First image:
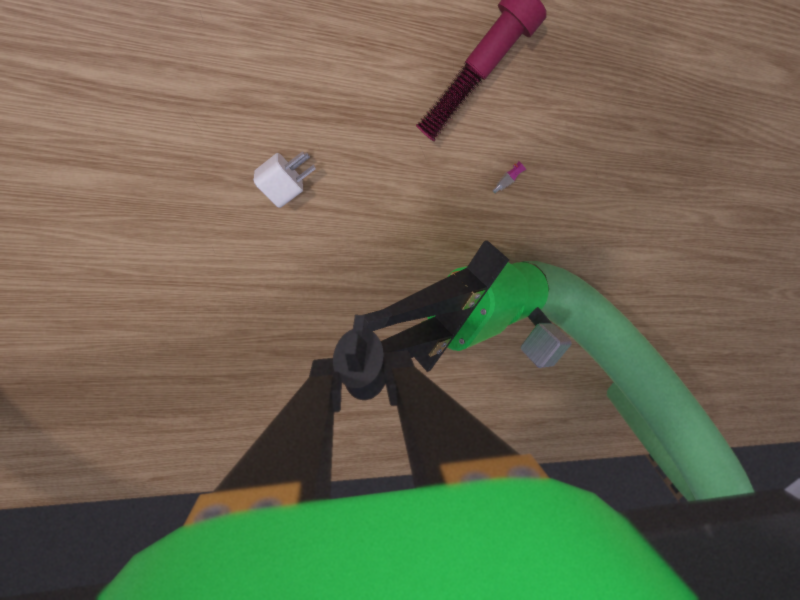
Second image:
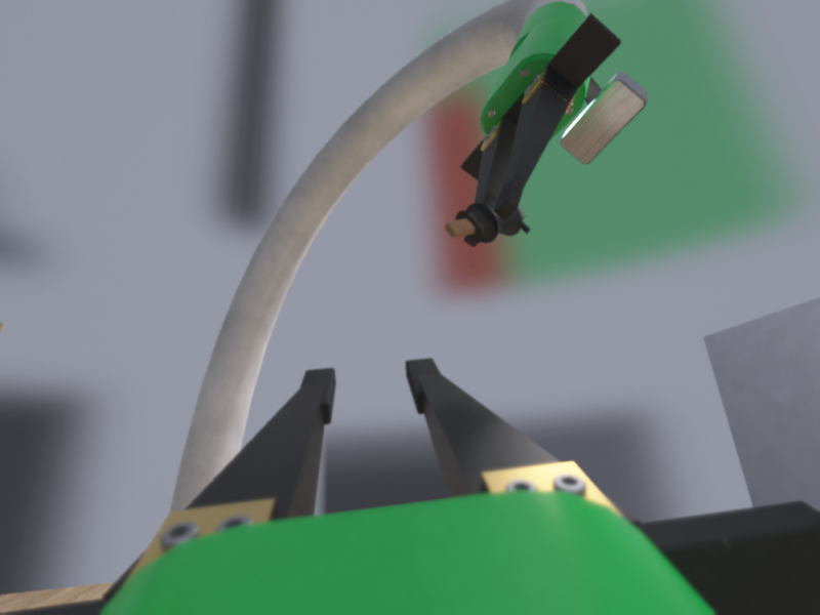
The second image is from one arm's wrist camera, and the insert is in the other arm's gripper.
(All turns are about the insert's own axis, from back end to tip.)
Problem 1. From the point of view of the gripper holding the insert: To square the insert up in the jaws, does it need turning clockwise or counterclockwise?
Counterclockwise
